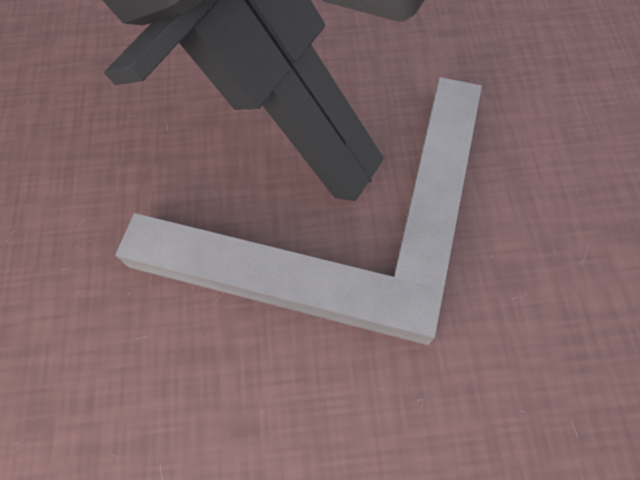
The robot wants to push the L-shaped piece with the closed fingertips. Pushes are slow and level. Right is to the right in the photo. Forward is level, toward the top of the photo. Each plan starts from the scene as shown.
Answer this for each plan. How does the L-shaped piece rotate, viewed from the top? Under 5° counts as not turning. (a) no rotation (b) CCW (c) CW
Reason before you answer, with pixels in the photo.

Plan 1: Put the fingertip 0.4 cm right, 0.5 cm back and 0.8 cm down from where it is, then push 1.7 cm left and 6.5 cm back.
Center of mass: [350, 234]
Path: [367, 196] to [334, 321]
Looking along the push, its line passes 0.3 cm left of the center of mass.
That leaves almost no lever to turn it.
Answer: a

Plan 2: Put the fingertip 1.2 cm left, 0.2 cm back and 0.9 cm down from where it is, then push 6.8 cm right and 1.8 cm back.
Center of mass: [350, 234]
Path: [336, 192] to [474, 222]
Looking along the push, its line passes 2.2 cm left of the center of mass.
Pushing on the left turns it clockwise.
Answer: c

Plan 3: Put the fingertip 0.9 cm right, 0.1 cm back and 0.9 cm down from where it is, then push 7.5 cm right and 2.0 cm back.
Center of mass: [350, 234]
Path: [378, 190] to [532, 225]
Looking along the push, its line passes 2.8 cm left of the center of mass.
Pushing on the left turns it clockwise.
Answer: c
